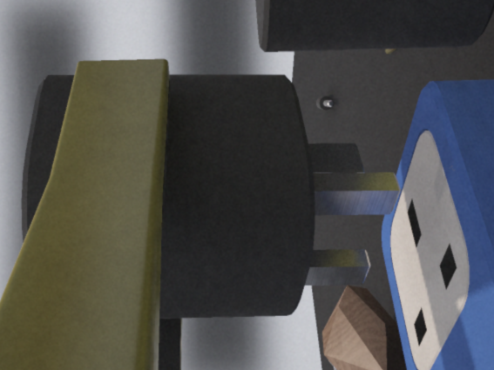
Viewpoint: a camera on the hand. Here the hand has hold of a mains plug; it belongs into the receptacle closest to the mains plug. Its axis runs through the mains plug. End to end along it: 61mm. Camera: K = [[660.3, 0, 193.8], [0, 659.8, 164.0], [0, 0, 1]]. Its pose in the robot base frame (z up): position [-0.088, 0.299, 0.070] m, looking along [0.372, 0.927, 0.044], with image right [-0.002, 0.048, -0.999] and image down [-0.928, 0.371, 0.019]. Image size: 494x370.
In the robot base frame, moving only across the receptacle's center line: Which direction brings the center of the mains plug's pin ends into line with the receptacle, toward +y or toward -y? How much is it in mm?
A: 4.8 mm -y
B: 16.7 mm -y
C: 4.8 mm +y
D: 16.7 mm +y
C
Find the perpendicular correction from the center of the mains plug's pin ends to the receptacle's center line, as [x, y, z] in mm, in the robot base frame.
[-11.1, 4.8, 0.0]
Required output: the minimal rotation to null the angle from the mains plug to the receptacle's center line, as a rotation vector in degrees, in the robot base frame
[-5, 1, 0]
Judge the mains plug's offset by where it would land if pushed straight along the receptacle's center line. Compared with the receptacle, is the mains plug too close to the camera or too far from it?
Too close
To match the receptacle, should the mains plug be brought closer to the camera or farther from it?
Farther
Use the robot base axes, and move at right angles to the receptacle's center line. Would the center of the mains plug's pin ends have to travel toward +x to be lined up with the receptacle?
no
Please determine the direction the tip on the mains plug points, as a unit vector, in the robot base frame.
[0.03, 0.09, -1.00]
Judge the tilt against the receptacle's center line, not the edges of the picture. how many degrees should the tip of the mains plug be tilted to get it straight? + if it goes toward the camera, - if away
+5.5°
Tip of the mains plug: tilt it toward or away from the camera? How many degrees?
Toward, 5.5°
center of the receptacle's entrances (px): [422, 254]
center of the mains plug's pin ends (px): [367, 192]
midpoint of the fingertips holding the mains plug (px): [138, 168]
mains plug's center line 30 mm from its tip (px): [211, 194]
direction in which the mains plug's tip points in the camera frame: [1.00, -0.01, 0.05]
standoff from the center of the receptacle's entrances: 10.2 mm
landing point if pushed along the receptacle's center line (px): [421, 192]
